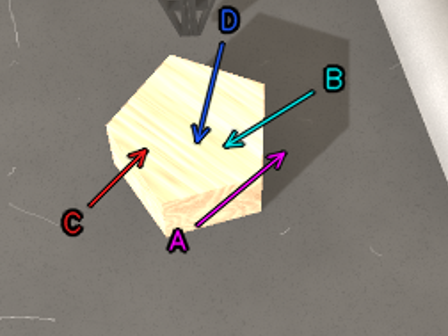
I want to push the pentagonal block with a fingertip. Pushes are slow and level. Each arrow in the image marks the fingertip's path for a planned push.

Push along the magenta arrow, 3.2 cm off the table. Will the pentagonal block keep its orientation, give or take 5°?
No.
